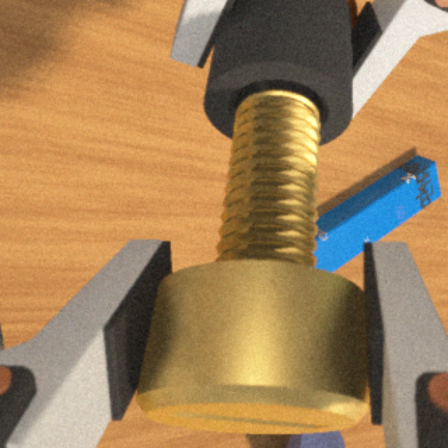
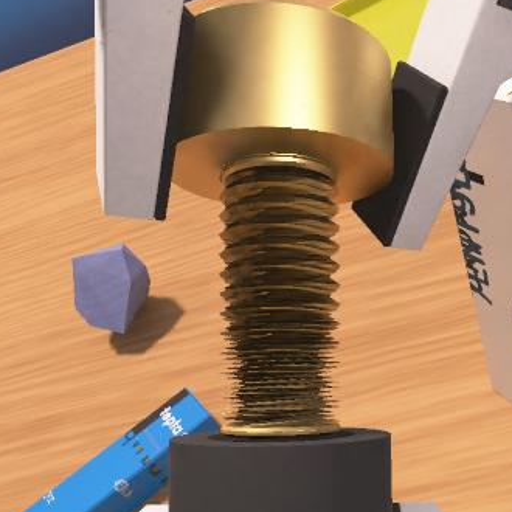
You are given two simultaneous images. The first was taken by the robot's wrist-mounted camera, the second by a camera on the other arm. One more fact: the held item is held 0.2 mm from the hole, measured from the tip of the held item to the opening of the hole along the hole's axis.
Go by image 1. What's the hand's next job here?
It's lined up and straight, so guide it straight in.
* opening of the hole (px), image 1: (278, 111)
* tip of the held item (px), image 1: (278, 113)
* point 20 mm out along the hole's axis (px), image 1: (270, 209)
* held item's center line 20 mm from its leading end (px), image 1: (270, 211)
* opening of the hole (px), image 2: (282, 434)
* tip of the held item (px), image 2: (281, 433)
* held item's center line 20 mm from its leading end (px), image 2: (280, 280)
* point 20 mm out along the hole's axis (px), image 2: (281, 281)
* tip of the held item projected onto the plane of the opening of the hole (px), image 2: (281, 434)
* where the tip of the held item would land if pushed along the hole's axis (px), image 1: (278, 112)
